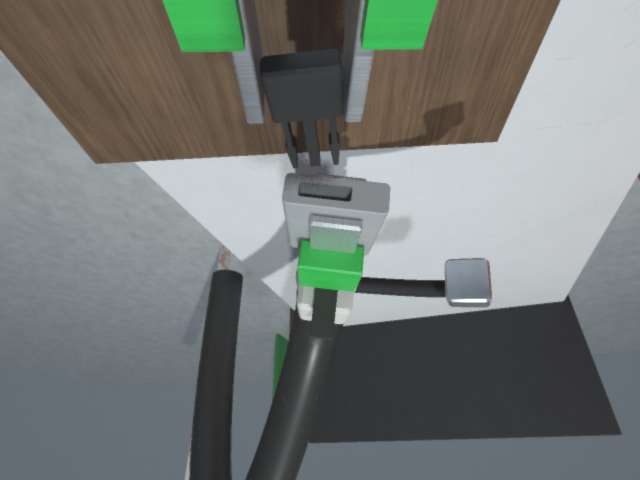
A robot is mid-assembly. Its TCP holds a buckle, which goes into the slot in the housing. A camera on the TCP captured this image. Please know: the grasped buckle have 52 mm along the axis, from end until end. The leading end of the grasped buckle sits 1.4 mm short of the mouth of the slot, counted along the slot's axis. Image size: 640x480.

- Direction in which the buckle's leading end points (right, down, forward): [0.08, 0.42, 0.90]
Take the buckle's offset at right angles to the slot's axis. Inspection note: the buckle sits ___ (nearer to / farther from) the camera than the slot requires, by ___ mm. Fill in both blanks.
Farther from, 14.2 mm
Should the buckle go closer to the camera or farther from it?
Closer
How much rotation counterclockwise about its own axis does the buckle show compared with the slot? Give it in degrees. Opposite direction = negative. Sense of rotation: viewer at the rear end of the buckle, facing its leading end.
9
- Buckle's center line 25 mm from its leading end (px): [309, 120]
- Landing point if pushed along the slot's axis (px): [315, 162]
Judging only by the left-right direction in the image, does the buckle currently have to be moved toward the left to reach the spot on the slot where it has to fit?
No
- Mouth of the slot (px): [325, 191]
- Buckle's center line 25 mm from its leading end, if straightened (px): [316, 125]
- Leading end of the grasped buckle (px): [315, 160]
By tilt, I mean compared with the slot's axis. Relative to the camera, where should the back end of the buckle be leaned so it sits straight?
Toward the camera
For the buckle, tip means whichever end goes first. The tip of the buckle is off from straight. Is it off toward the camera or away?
toward
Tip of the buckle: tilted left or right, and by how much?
Right by 6°
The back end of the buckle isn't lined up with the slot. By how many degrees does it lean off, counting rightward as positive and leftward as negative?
-6°
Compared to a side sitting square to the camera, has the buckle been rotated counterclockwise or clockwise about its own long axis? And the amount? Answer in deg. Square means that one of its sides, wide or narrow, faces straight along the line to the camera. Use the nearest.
5° clockwise
